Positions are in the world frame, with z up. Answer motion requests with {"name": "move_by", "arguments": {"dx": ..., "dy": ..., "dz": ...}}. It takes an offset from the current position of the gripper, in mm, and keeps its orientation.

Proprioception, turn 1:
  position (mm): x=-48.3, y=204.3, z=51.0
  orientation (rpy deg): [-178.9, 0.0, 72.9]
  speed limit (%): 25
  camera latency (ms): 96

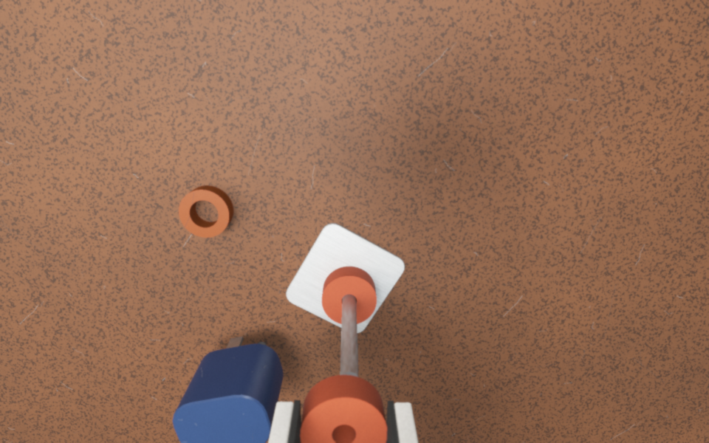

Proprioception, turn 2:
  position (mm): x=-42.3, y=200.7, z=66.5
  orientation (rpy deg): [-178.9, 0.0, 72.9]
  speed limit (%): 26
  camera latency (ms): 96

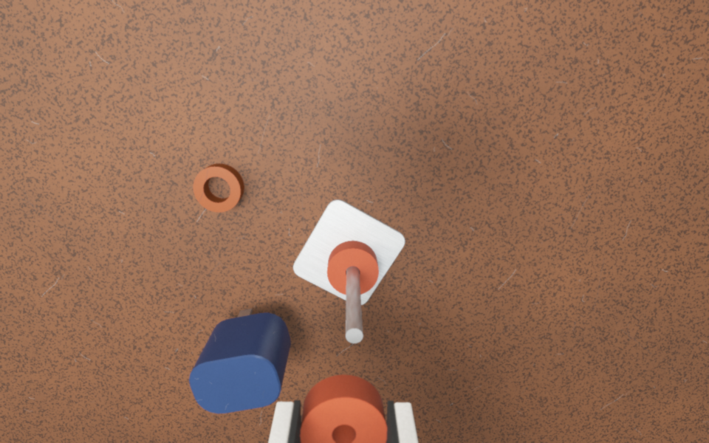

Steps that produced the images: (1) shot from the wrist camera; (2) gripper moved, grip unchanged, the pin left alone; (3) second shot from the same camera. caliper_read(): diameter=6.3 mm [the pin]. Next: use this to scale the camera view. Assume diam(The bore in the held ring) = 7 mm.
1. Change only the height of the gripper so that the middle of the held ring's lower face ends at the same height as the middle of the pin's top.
{"name": "move_by", "arguments": {"dx": 0.0, "dy": 0.0, "dz": -27.0}}
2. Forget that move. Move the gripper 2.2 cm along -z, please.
{"name": "move_by", "arguments": {"dx": 0.0, "dy": 0.0, "dz": -22.0}}
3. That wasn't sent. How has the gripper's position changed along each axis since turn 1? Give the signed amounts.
x=6.0, y=-3.6, z=15.5
